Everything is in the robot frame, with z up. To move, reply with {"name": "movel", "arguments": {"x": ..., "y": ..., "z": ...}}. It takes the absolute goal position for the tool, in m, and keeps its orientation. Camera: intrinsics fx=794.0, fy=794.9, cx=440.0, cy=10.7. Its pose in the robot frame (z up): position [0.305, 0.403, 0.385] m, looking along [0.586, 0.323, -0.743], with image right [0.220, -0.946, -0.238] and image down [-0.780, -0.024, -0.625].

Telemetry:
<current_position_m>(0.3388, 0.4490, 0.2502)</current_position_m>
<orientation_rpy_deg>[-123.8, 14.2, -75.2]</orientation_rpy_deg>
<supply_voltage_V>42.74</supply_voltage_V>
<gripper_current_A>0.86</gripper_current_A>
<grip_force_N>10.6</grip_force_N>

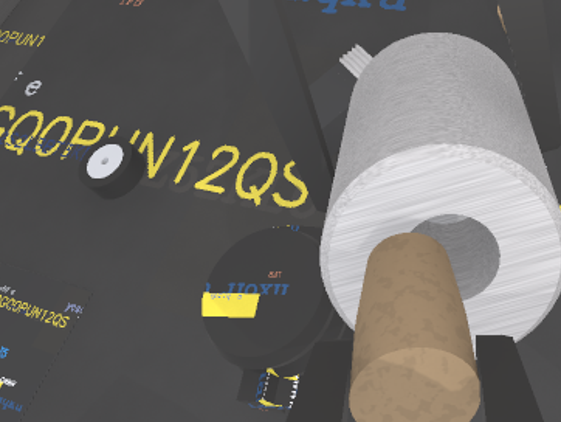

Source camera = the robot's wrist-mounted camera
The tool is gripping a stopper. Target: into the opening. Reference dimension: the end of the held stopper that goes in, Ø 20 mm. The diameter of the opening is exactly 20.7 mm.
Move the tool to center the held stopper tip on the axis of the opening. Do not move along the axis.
{"name": "movel", "arguments": {"x": 0.3391, "y": 0.4412, "z": 0.2456}}
